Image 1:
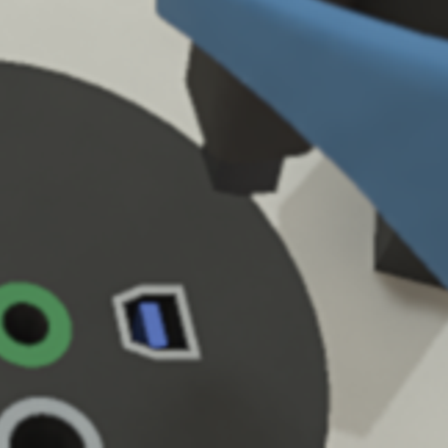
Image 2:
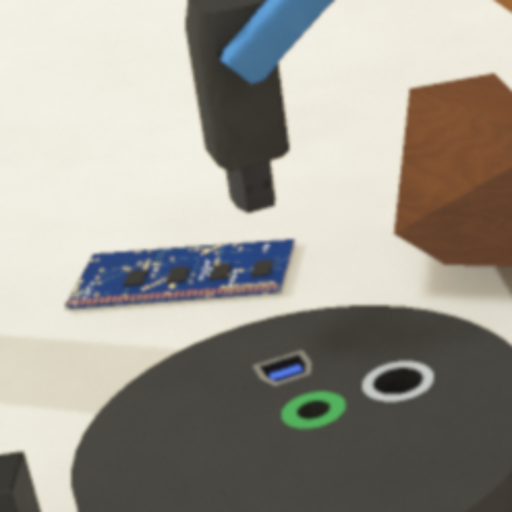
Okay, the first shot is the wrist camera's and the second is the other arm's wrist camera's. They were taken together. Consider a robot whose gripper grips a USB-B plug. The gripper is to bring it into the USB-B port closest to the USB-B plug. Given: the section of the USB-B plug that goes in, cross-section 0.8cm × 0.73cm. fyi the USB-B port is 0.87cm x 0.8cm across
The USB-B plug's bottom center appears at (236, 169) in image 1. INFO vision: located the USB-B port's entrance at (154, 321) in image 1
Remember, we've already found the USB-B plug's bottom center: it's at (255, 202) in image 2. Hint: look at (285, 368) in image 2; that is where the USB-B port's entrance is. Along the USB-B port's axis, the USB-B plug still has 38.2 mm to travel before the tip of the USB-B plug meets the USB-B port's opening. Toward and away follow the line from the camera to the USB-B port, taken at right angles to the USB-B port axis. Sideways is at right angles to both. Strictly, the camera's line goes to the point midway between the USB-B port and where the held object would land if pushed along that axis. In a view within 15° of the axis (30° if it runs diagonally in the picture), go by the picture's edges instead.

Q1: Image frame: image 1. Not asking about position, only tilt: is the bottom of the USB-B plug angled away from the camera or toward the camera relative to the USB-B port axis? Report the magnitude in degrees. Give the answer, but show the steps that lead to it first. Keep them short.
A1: Bottom at (236, 169)
10 mm back along its center line: (246, 121)
If it were straight, that would be at (256, 121)
The difference has a component of 3.6 px toward the camera
At about 6.57 px/mm, that's 3.6 / 6.57 = 0.5 mm
Its top leans asin(0.5 / 10) = 3° that way, so its bottom points away from the camera
Answer: away, 3°
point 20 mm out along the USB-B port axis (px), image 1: (184, 244)
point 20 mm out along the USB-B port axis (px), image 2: (270, 287)
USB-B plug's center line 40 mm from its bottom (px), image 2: (228, 21)
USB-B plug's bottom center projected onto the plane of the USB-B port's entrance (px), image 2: (284, 362)
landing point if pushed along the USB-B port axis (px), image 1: (173, 325)
